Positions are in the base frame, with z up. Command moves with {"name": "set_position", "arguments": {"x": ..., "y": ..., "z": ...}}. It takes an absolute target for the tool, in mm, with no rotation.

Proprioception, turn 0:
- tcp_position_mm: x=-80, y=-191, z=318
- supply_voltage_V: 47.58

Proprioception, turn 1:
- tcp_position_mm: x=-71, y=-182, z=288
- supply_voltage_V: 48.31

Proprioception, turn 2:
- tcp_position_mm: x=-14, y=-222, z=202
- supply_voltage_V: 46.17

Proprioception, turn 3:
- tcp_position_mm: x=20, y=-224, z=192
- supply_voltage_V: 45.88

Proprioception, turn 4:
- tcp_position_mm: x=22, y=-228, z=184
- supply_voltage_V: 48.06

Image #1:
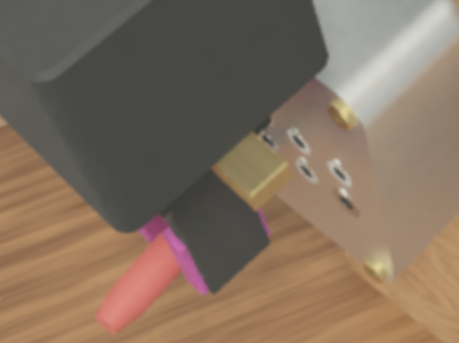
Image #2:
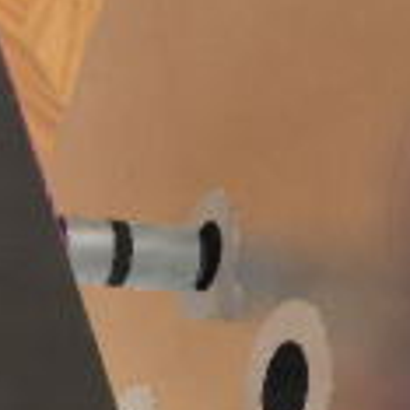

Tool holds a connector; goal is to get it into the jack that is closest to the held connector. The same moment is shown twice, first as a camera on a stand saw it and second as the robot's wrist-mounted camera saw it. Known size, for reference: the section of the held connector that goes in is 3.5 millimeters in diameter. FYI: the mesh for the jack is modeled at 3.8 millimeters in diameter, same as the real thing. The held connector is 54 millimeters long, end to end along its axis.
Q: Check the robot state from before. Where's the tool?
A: x=22, y=-228, z=184
